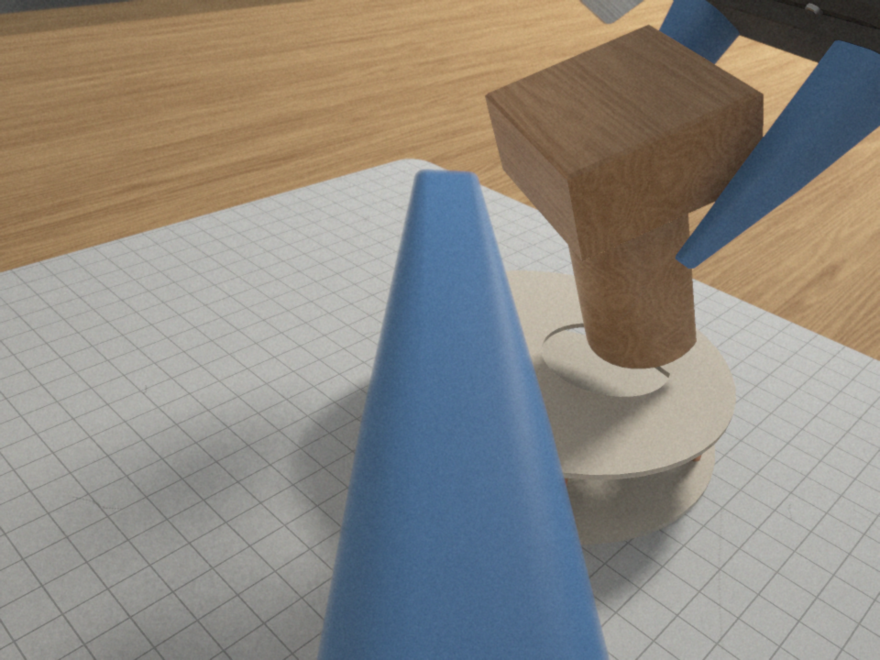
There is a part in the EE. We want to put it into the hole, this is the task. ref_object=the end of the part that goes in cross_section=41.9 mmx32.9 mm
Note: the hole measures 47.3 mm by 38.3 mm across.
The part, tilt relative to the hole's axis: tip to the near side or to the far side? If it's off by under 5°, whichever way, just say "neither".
Far side
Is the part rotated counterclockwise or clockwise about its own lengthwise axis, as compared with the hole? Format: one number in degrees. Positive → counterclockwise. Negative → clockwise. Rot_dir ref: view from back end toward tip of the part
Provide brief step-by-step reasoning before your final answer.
Across its tip, its midline runs from (602, 345) to (681, 308)
Matched to the hole, that would run from (609, 350) to (674, 303)
So it's rolled about 13° clockwise
Answer: -13
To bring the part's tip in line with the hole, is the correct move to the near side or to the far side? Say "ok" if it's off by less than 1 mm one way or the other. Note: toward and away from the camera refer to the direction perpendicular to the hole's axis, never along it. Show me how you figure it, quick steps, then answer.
Tip at (642, 326), hole at (605, 357)
Gap along the axis ≈ 9.2 mm
Pushed straight in, it lands at (637, 347)
Its miss has a component of 17.1 px to the far side
Scale that way ≈ 1.42 px/mm
Offset = 17.1 / 1.42 = 12.0 mm
Answer: Near side
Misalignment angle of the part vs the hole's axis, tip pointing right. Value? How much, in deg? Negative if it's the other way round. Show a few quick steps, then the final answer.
Tip at (642, 326)
50 mm back along its center line: (628, 221)
If it were straight, that would be at (673, 202)
The difference has a component of 39.0 px left
At about 3.07 px/mm, that's 39.0 / 3.07 = 12.7 mm
Its back end leans asin(12.7 / 50) = 15° that way, so its tip points right
Answer: 15
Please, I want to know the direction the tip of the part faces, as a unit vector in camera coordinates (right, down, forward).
[0.26, 0.69, 0.67]
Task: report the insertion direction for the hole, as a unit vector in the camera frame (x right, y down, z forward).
[-0.08, 0.84, 0.54]
